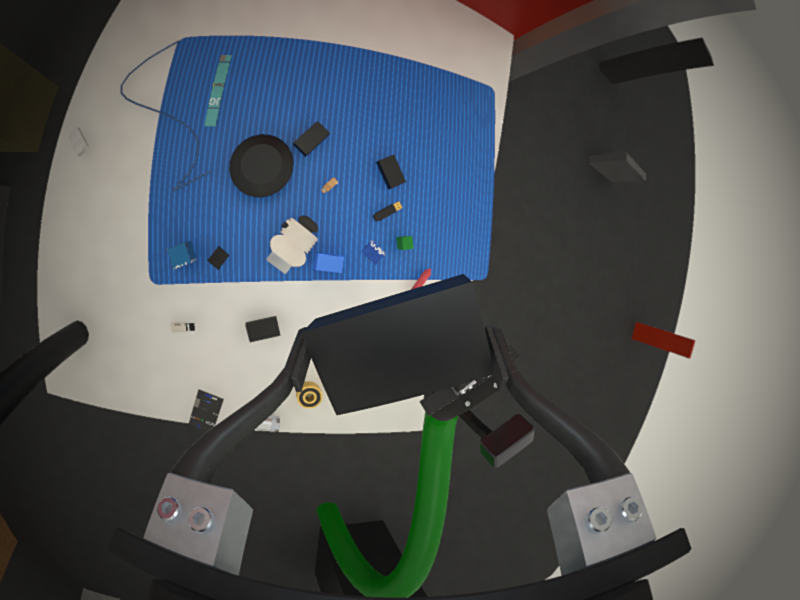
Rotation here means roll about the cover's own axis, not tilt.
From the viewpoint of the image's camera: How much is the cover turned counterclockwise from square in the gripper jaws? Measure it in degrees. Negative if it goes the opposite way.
17
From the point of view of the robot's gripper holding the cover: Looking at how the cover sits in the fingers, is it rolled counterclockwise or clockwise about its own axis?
counterclockwise
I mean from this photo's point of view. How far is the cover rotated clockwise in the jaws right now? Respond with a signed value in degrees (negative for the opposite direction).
-17
